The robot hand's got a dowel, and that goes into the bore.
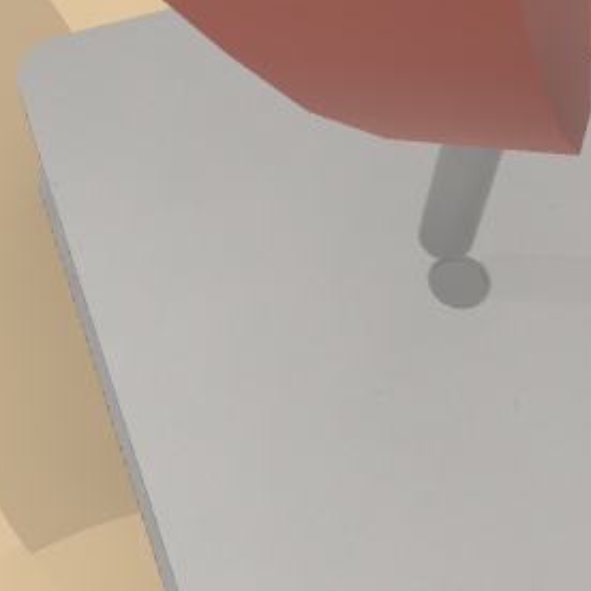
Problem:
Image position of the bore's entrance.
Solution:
[459, 279]
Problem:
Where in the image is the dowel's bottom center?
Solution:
[445, 238]
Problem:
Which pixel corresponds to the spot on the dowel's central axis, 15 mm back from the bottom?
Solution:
[466, 165]
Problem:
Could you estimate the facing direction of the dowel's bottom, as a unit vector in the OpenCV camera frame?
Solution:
[-0.09, 0.55, 0.83]
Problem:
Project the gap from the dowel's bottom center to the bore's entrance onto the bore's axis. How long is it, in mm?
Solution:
8 mm
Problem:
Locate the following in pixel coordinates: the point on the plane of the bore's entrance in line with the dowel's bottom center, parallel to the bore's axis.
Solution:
[435, 273]
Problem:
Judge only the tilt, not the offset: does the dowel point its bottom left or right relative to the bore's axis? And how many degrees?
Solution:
0.0°
